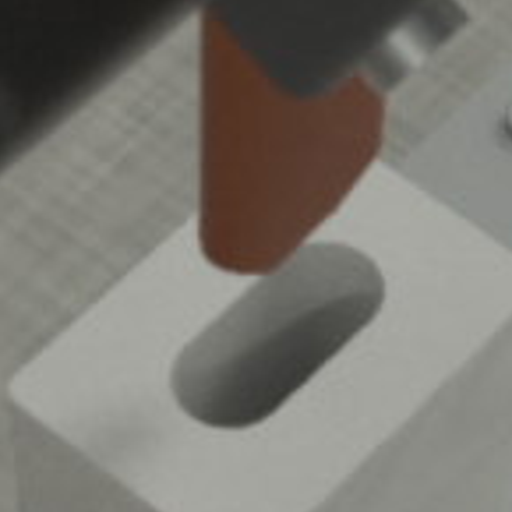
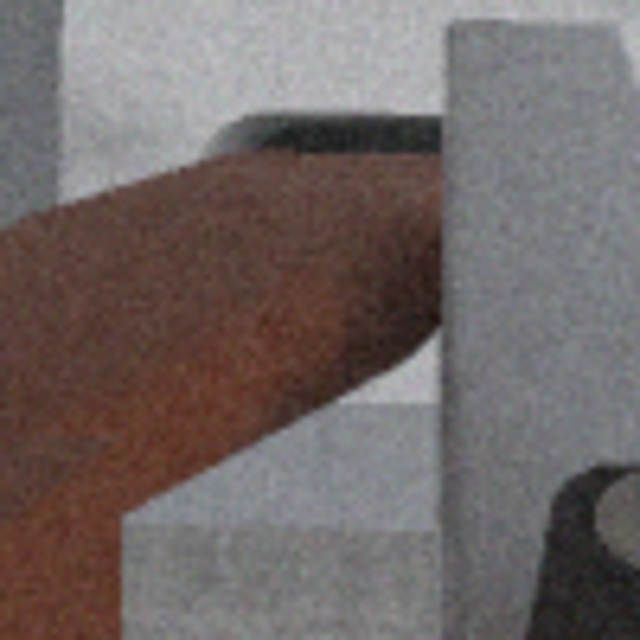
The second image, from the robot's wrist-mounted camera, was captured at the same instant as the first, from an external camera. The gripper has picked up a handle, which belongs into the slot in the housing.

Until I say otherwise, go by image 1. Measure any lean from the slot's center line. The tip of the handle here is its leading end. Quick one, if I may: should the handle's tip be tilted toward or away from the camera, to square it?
Toward
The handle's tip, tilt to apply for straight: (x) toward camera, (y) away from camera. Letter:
x
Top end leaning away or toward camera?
toward
